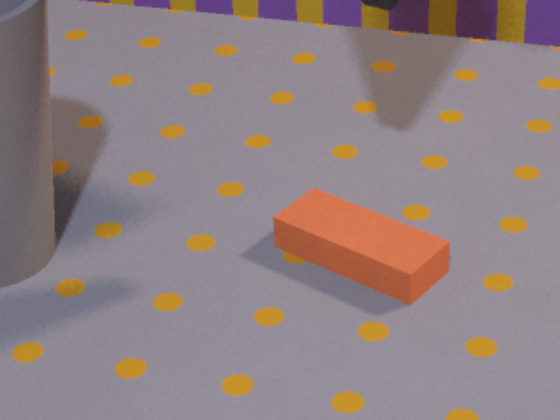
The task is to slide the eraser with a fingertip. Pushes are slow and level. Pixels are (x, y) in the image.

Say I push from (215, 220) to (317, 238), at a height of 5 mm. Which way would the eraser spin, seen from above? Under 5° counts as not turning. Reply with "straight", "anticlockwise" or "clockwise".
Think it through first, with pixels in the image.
In the image, it goes mostly right.
The center of mass is at (360, 244).
The push's line passes through the center of mass.
Pushing right, through the center of mass, slides it with almost no turn.
Answer: straight
